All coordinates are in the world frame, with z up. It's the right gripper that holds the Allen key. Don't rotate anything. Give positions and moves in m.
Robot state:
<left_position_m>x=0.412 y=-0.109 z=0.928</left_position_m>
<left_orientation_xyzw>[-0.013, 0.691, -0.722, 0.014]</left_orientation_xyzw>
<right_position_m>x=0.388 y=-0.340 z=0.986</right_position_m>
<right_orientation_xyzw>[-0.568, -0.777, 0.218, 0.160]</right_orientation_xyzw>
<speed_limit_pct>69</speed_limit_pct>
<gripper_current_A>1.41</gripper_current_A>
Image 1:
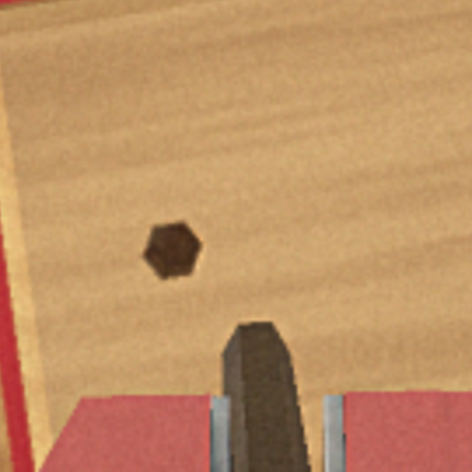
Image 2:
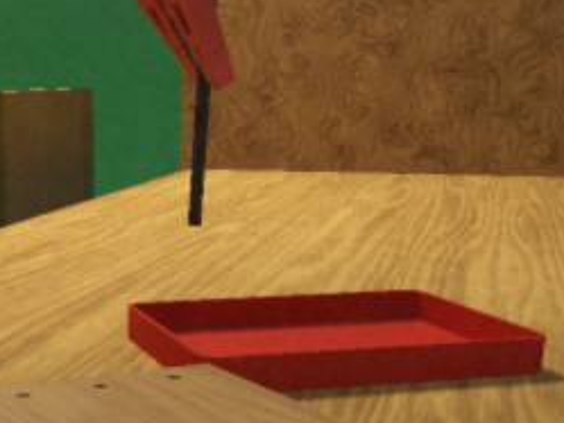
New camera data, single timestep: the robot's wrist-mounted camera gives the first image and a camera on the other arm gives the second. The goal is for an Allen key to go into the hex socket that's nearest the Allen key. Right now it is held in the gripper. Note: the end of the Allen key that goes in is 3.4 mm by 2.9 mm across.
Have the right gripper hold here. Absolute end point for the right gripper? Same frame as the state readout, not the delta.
x=0.388 y=-0.340 z=0.986
